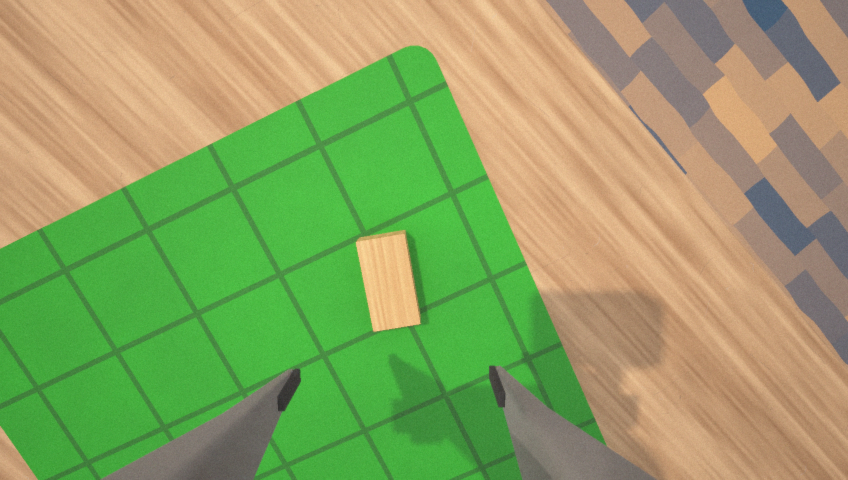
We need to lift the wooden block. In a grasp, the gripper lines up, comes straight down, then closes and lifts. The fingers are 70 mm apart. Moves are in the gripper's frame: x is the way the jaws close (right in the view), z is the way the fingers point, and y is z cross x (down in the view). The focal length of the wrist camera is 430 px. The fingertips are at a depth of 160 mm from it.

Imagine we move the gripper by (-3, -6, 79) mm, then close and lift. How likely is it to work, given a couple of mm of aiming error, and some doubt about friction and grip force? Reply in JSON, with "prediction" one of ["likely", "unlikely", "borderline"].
{"prediction": "likely"}

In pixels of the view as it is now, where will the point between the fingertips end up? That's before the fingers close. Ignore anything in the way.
(396, 295)

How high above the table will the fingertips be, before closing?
7 mm

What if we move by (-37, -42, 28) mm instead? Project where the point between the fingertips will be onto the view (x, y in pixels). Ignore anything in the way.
(308, 248)

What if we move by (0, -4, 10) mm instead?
(396, 351)

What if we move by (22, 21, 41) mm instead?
(447, 373)

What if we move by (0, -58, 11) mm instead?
(392, 214)
